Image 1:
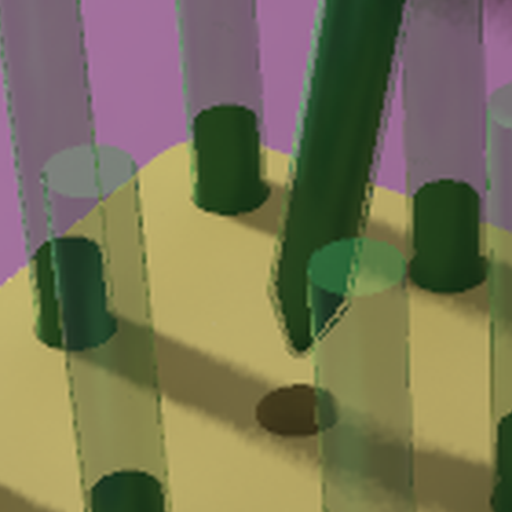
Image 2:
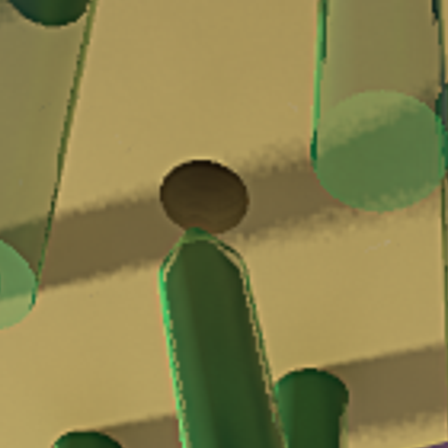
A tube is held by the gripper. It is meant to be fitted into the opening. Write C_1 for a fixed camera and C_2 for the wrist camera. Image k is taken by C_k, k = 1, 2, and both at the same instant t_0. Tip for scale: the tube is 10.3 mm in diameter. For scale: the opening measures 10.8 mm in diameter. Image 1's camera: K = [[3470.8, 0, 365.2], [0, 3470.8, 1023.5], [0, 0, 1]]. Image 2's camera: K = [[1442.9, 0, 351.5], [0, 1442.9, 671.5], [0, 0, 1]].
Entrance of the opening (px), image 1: [298, 410]
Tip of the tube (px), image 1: [298, 351]
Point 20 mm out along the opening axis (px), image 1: [289, 278]
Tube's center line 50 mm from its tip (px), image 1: [362, 17]
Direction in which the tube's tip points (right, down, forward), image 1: [-0.16, 0.60, 0.78]
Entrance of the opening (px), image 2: [204, 198]
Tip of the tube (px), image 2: [194, 236]
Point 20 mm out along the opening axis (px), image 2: [192, 308]
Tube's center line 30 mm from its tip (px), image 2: [224, 390]
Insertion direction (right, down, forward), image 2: [0.01, -0.82, 0.58]
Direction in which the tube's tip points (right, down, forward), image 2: [-0.17, -0.73, 0.66]
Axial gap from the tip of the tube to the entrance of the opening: 8.5 mm
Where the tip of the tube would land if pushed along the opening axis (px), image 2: [200, 191]
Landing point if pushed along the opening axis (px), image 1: [302, 406]

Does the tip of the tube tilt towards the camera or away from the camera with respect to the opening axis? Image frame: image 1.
Away

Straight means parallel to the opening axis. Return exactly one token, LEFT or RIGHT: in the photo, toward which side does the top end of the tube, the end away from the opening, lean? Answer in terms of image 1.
RIGHT

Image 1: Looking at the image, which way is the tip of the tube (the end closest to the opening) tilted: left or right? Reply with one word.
left

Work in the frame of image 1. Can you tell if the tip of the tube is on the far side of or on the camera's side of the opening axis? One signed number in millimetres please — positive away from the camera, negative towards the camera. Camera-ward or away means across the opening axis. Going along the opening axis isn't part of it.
0.9

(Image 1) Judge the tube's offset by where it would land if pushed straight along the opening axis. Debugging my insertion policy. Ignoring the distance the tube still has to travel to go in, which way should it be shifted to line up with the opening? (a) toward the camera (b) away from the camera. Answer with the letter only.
a

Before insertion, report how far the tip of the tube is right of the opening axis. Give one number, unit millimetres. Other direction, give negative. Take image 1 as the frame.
0.5

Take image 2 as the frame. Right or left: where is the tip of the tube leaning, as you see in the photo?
left

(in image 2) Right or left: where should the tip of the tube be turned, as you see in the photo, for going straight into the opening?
right

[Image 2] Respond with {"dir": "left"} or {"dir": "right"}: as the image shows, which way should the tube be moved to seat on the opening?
{"dir": "right"}

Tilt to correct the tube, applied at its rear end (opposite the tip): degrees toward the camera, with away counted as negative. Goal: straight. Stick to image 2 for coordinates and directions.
-8°

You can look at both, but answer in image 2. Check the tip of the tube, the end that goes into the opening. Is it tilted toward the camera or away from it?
Away from it
